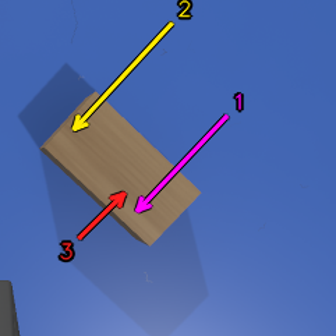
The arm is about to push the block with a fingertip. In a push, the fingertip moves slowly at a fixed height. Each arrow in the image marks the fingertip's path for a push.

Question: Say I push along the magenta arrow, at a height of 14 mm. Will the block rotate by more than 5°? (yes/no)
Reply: yes
